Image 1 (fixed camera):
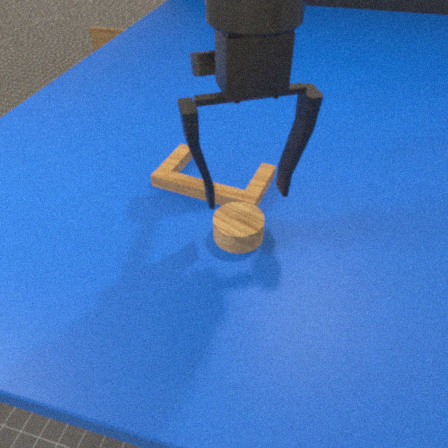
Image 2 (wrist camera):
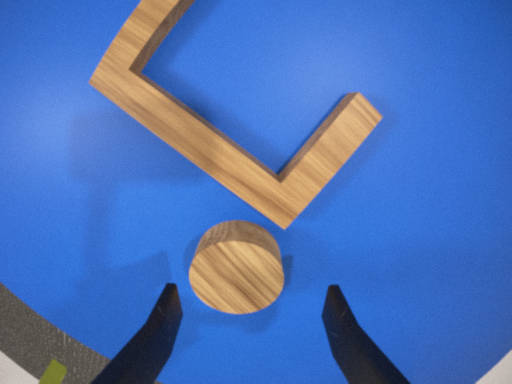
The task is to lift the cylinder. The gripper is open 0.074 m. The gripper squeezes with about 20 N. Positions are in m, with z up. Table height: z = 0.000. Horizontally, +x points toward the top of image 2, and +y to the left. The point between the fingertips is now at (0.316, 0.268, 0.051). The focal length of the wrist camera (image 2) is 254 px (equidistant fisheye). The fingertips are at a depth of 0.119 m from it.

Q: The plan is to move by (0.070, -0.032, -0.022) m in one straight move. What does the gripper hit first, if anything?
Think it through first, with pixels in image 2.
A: Path of the gripper's tip: (252, 304) to (320, 155)
Height above the table: 0.051 m to 0.030 m
Nothing is in the way.
Answer: Nothing
